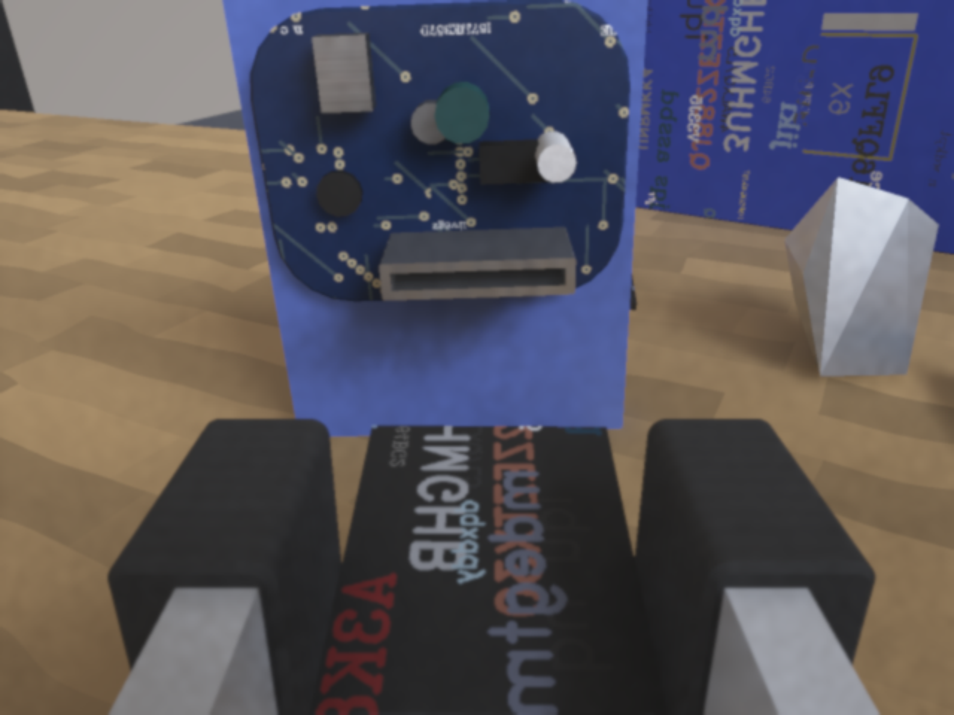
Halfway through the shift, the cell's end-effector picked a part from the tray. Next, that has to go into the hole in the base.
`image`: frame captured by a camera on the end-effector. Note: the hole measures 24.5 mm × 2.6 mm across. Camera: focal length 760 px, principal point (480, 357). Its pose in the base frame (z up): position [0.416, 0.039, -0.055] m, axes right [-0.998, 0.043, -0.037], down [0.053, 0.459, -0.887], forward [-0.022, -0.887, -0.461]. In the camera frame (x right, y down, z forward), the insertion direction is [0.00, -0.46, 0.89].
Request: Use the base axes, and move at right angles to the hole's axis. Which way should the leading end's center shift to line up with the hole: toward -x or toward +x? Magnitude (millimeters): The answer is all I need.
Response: 1.3 mm +x
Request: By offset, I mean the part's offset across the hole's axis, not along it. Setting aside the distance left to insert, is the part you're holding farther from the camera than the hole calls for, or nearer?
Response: Farther
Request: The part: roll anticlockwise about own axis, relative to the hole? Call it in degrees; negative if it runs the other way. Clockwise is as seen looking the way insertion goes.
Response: -2
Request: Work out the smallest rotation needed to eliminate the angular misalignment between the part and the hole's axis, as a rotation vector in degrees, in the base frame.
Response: [5, 0, 1]
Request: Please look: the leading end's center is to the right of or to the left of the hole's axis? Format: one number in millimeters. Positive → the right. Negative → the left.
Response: 1.4
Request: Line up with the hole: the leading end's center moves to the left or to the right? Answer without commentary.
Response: Left
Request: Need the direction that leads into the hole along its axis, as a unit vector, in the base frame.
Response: [-0.05, -1.00, 0.00]
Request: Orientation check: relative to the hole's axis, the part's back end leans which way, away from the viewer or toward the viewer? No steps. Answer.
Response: Away
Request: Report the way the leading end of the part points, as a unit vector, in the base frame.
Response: [-0.06, -0.99, 0.08]
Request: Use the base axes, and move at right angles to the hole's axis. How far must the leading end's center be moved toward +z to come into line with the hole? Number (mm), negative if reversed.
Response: 3.7
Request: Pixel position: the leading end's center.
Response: (489, 432)
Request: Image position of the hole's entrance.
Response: (477, 279)
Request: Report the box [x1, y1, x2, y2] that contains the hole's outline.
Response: [389, 267, 565, 291]
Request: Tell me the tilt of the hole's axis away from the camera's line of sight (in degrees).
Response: 22
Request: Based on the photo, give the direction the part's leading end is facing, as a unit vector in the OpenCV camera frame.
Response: [0.01, -0.53, 0.85]
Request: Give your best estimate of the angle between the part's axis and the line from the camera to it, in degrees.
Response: 38
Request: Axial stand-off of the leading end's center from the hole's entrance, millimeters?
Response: 33.7 mm
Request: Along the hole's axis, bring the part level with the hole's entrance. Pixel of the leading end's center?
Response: (487, 303)
